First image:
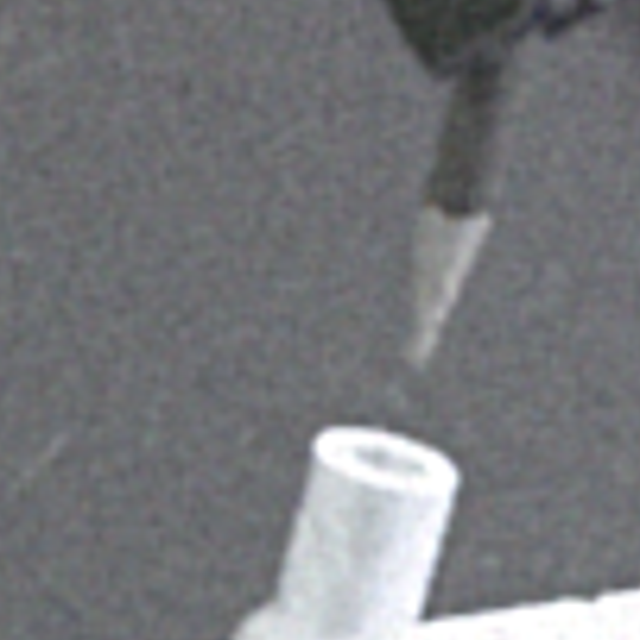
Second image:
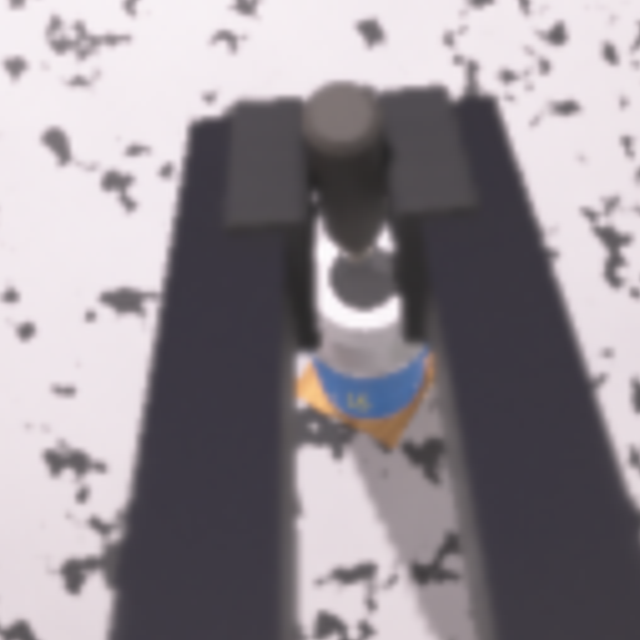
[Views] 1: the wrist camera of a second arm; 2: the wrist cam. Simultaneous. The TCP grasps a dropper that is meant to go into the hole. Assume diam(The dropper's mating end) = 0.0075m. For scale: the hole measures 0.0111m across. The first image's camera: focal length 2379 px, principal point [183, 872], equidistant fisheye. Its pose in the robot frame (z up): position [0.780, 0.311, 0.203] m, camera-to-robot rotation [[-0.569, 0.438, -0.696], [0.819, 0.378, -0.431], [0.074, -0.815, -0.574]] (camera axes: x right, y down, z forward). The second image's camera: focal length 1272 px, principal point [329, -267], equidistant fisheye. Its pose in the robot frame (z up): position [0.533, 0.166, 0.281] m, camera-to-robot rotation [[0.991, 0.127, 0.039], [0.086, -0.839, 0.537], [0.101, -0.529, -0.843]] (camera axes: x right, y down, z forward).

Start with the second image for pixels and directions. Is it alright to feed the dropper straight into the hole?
Yes. It's lined up and straight, so push it straight in.
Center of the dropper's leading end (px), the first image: [414, 364]
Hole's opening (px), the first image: [386, 460]
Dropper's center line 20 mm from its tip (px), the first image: [458, 202]
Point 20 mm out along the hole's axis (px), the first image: [429, 301]
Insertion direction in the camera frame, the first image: [-0.21, 0.84, 0.49]
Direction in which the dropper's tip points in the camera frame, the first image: [-0.22, 0.85, 0.49]
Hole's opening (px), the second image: [364, 276]
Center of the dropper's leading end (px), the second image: [358, 259]
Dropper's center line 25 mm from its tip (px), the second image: [352, 214]
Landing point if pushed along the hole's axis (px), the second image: [359, 276]
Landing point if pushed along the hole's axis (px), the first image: [389, 459]
